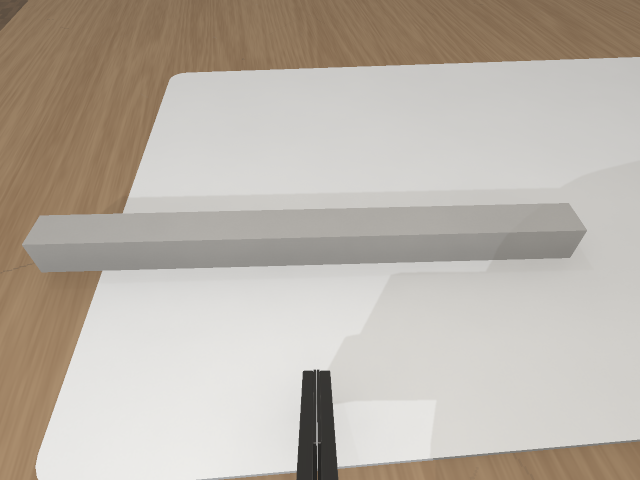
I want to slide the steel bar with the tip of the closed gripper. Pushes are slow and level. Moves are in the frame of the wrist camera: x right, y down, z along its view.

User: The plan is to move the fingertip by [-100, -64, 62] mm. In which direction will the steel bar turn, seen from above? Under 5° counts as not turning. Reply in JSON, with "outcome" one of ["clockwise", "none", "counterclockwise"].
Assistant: {"outcome": "clockwise"}

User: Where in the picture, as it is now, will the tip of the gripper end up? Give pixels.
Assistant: [106, 208]

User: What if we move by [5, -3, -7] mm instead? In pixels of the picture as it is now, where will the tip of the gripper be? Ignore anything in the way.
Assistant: [331, 385]

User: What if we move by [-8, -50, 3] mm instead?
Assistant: [292, 236]
